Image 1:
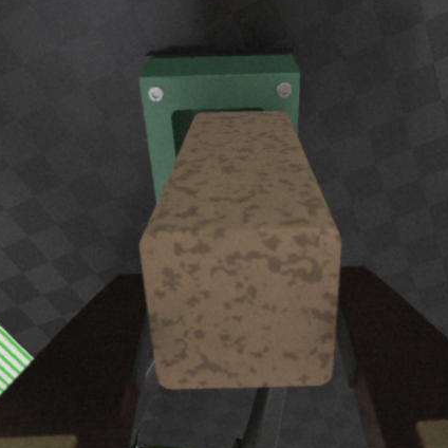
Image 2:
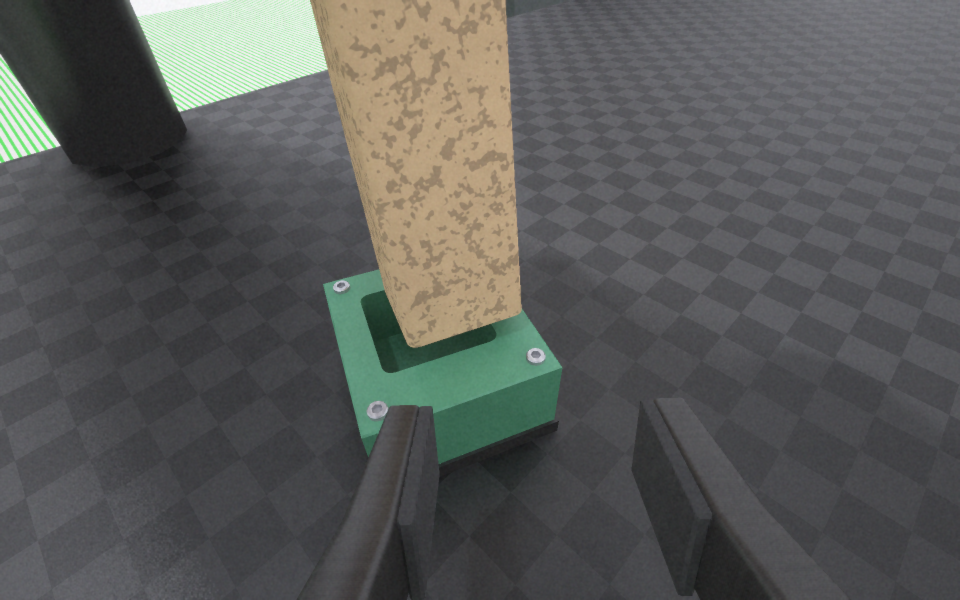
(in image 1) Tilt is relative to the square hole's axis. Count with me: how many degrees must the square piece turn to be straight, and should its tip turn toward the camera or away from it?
8 degrees, toward the camera.

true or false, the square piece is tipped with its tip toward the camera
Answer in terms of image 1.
false

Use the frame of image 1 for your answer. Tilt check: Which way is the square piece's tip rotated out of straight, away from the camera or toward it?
The tip is rotated 8° away from the camera.

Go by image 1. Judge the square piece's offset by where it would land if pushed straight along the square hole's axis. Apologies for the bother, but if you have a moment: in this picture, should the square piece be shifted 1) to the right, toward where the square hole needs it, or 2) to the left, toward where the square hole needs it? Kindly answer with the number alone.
2

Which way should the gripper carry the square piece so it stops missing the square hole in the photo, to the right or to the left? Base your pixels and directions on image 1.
It should carry it to the left.

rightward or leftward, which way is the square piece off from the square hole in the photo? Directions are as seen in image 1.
rightward
